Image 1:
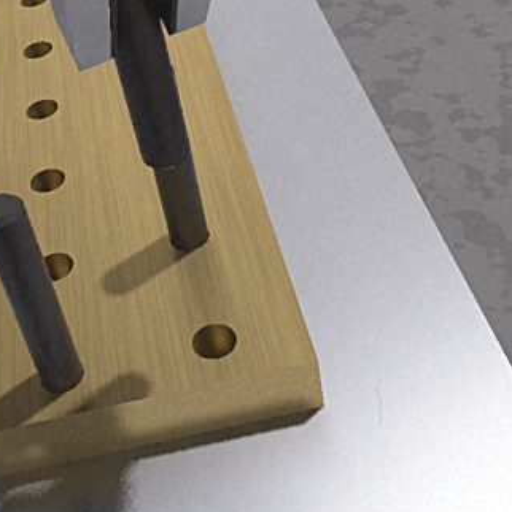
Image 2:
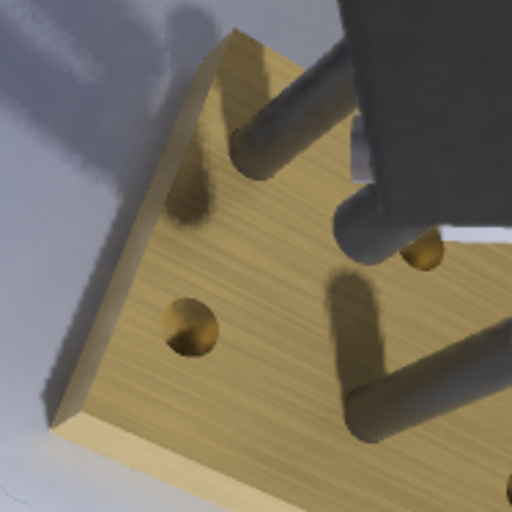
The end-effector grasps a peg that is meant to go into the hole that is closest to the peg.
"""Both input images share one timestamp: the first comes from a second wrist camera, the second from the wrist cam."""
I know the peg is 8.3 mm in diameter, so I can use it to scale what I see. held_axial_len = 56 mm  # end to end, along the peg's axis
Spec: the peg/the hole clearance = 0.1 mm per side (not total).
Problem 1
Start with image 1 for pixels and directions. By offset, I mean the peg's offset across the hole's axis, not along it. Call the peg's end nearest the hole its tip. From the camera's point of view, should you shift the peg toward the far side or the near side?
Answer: The near side
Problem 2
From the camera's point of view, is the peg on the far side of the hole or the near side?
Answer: The far side
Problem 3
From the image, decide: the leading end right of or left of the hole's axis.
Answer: left
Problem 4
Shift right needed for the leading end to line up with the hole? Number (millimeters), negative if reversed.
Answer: 0.7
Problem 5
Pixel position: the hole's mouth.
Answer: (214, 341)
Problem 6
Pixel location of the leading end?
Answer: (167, 157)
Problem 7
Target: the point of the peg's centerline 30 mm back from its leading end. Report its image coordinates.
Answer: (127, 3)
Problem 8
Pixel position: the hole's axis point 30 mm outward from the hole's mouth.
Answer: (187, 226)
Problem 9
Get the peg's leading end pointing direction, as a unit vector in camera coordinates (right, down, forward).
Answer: [0.22, 0.76, 0.61]
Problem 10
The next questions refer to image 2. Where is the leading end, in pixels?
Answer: (359, 234)
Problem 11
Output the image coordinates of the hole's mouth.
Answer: (189, 327)
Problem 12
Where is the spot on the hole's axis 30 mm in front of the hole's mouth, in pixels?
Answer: (285, 263)
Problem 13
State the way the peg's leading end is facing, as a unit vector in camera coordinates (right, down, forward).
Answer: [-0.54, 0.28, 0.79]
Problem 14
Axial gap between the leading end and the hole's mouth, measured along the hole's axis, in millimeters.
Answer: 43.4 mm
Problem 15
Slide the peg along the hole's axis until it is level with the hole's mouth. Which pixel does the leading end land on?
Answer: (209, 331)
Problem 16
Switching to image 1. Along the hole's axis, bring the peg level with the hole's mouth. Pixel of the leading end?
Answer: (207, 331)
